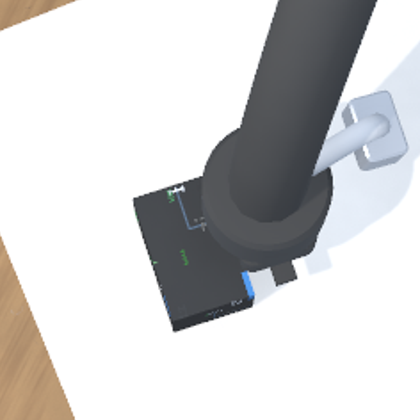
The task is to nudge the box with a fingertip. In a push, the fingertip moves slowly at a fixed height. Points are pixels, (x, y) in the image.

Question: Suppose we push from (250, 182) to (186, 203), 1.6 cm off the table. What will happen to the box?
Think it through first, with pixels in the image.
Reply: In the image, it goes mostly left.
The center of mass is at (193, 253).
The push's line passes above the center of mass.
Pushing left, above the center of mass, turns it counterclockwise.
Answer: It slides, and turns counterclockwise by about 30° (seen from above).
